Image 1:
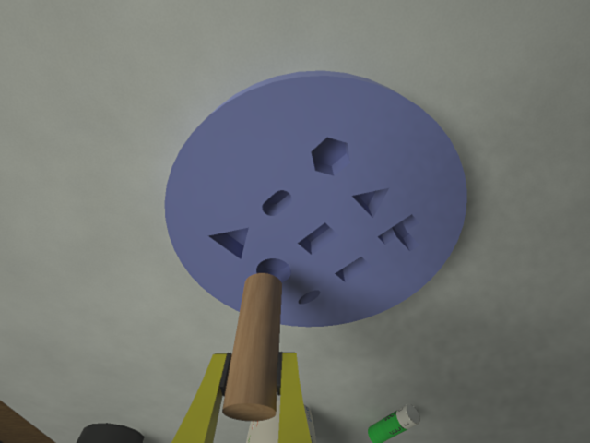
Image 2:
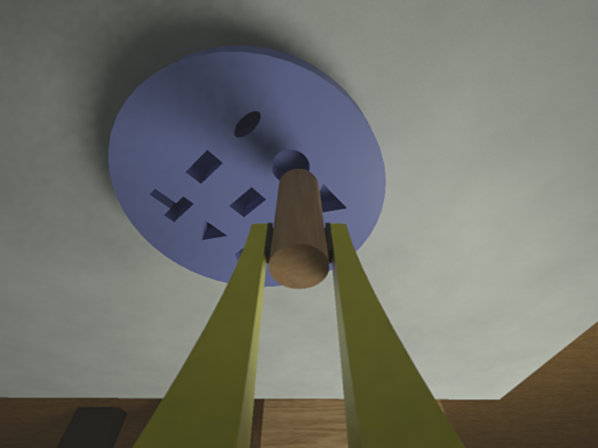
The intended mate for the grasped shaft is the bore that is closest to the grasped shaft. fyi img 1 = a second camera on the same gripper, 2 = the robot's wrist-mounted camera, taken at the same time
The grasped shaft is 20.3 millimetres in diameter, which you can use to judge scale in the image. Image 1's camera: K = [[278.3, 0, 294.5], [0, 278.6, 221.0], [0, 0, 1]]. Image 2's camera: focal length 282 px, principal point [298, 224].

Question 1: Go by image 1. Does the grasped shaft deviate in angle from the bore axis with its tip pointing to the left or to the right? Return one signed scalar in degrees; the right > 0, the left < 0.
-0.8
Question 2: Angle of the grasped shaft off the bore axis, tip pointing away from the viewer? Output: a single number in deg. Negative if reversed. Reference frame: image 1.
-5.3
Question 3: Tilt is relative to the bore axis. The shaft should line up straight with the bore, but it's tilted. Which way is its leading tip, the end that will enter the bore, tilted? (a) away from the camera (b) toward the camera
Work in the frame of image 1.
b
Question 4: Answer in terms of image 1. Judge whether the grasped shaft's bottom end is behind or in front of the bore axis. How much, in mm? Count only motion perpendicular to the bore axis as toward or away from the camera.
in front, 2.8 mm
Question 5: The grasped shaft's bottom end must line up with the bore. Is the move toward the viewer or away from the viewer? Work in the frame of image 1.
away
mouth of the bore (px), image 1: [273, 271]
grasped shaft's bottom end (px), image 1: [263, 285]
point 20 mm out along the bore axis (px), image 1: [271, 298]
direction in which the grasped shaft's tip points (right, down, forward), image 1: [0.00, -0.64, 0.77]
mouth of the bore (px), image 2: [290, 167]
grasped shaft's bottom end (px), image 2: [298, 187]
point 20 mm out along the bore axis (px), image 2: [289, 187]
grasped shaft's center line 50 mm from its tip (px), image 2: [299, 250]
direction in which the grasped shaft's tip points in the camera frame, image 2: [0.00, -0.56, 0.83]
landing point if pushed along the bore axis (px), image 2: [298, 173]
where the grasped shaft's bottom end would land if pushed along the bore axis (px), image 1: [265, 267]
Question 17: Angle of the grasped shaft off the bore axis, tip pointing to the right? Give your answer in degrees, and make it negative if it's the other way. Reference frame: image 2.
0.0
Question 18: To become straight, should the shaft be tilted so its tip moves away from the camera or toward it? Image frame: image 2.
It should be tilted so its tip moves toward the camera.
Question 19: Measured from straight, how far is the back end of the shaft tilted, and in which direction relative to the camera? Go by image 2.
5.4°, toward the camera
